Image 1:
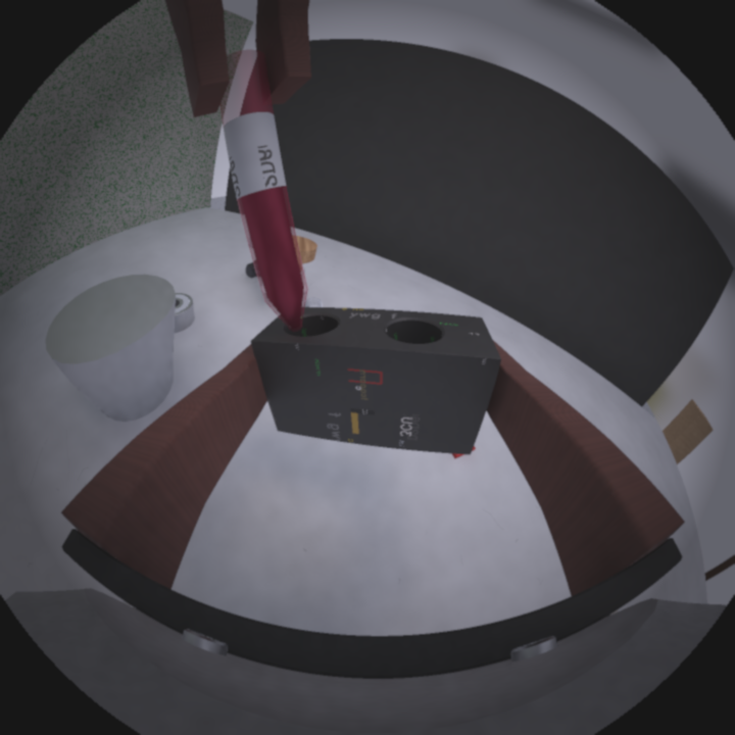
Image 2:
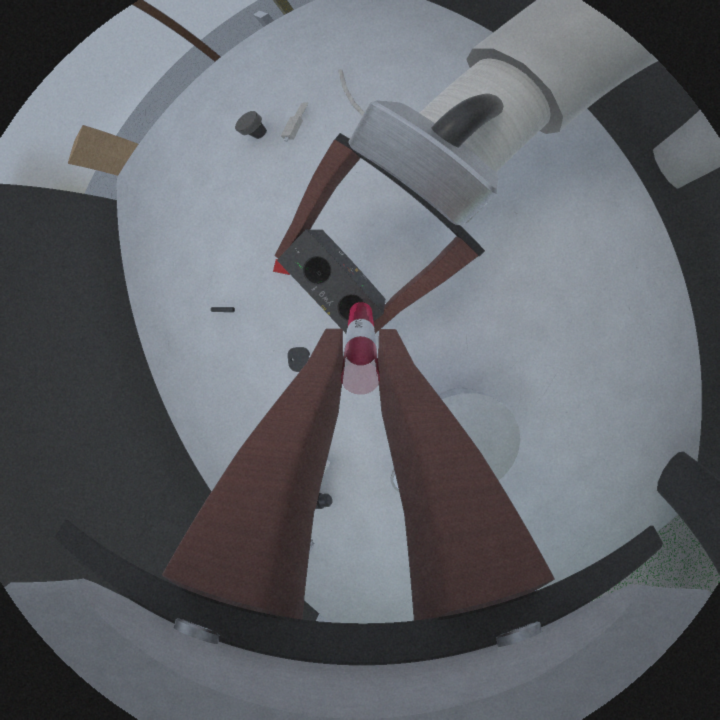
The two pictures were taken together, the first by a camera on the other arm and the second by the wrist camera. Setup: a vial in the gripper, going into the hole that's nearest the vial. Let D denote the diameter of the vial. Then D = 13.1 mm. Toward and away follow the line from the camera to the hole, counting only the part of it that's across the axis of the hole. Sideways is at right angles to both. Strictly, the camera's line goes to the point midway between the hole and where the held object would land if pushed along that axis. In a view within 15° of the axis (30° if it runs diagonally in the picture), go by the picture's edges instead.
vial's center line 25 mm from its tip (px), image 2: [360, 320]
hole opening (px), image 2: [351, 308]
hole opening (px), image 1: [311, 323]
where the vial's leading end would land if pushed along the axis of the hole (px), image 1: [296, 330]

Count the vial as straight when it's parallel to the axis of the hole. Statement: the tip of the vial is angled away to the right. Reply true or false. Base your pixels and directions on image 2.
false

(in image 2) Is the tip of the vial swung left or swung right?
It's swung left.
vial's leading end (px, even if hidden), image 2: [361, 307]

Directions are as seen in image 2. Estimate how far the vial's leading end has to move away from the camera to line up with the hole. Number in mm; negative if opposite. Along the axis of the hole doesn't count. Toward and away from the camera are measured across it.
3.5

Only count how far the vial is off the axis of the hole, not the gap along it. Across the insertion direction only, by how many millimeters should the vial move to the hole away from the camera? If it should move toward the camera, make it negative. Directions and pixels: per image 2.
+3.5 mm
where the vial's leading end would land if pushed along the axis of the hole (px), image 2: [361, 307]
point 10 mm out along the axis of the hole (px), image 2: [349, 313]
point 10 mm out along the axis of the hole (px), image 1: [308, 293]
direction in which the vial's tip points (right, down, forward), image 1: [0.12, 0.79, 0.60]
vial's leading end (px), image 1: [296, 329]
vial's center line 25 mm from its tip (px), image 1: [274, 250]

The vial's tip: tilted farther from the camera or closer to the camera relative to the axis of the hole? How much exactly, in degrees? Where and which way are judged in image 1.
2 degrees farther
